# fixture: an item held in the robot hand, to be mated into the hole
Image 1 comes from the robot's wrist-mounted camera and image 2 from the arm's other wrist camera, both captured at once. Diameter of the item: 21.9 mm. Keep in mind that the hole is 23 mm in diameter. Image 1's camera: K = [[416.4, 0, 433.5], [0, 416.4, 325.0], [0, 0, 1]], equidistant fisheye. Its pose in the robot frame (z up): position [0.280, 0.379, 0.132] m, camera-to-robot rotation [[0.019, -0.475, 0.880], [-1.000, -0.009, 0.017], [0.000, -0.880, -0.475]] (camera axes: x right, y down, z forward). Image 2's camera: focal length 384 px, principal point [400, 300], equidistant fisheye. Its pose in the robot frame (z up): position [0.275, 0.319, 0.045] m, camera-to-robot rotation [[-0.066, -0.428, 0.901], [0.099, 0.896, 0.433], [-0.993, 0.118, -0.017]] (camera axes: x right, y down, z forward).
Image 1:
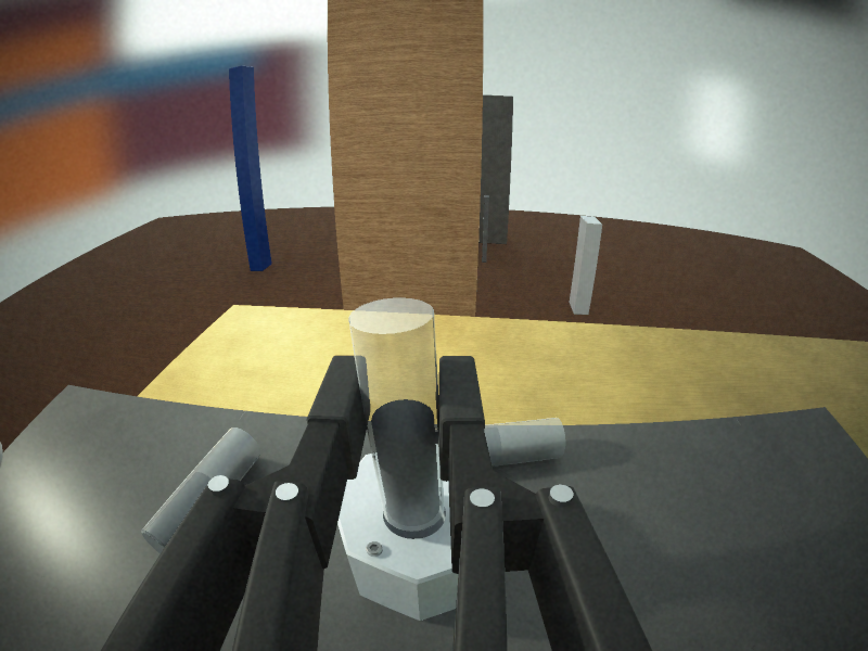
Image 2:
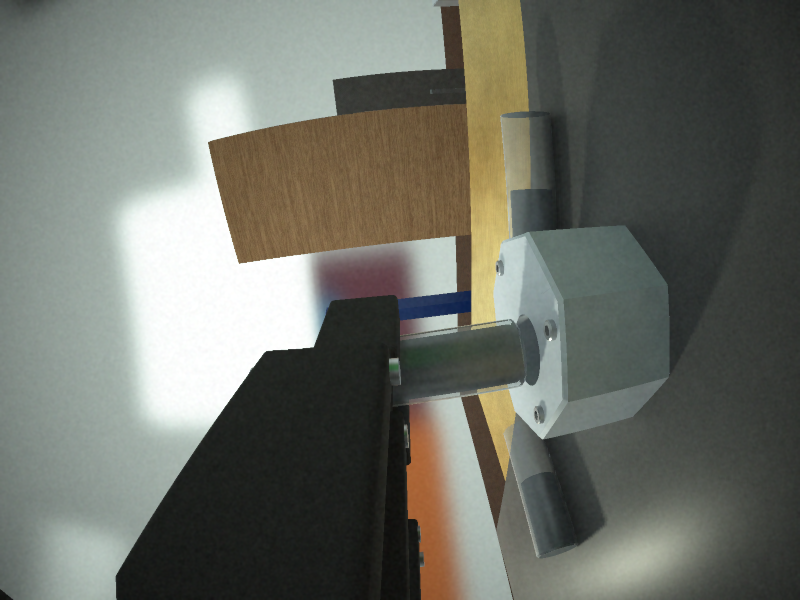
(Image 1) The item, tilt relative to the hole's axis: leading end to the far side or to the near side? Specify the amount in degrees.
3° to the near side

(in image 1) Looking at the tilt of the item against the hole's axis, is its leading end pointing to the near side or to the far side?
near side

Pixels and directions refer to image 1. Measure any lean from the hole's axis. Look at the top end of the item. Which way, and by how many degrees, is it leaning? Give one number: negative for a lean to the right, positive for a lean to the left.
+3°
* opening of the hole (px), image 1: [414, 513]
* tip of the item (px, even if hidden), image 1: [413, 508]
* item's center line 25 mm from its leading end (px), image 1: [407, 460]
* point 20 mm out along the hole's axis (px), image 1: [412, 478]
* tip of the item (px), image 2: [517, 352]
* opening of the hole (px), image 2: [526, 350]
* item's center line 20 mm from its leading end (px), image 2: [455, 362]
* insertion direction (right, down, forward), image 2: [0.99, -0.12, 0.02]
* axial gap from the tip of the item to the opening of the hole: 3.3 mm
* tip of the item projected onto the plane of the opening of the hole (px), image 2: [527, 350]
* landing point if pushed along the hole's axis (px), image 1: [414, 514]
